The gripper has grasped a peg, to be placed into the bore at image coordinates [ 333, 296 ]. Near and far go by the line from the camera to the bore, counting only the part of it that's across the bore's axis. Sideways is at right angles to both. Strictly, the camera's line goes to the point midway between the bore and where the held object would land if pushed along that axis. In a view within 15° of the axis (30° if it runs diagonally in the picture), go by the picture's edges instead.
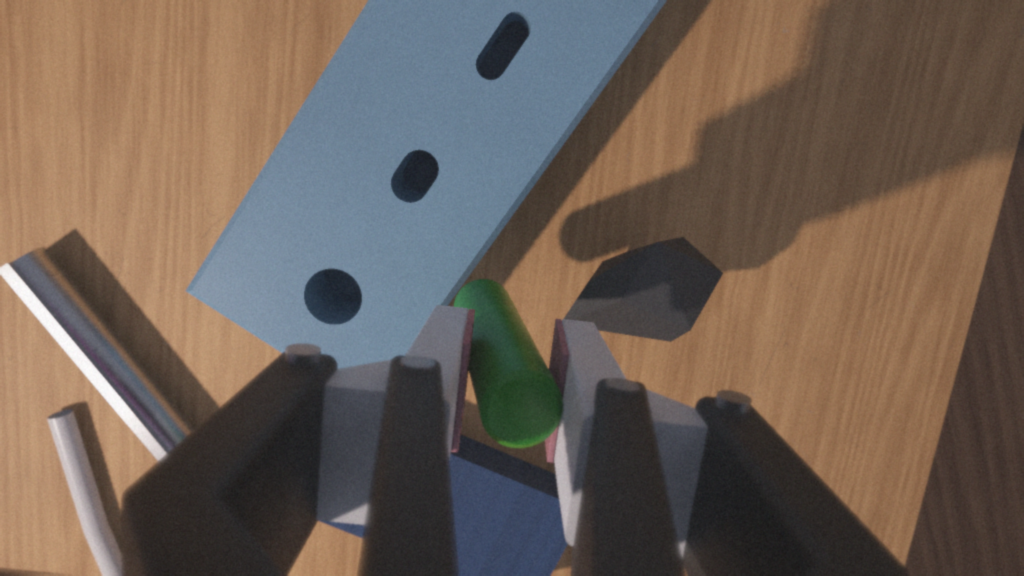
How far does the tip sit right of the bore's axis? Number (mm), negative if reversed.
+31.7
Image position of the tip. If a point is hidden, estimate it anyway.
(482, 305)
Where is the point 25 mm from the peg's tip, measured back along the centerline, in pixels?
(495, 340)
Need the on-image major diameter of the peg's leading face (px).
49
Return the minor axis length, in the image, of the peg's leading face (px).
46
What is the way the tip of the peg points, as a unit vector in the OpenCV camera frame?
[-0.14, -0.26, 0.96]
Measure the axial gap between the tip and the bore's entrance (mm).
1.8
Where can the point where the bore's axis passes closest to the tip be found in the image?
(331, 298)
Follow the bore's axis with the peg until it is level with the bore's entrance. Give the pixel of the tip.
(482, 303)
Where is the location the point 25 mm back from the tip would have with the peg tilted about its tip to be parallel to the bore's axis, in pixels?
(477, 338)
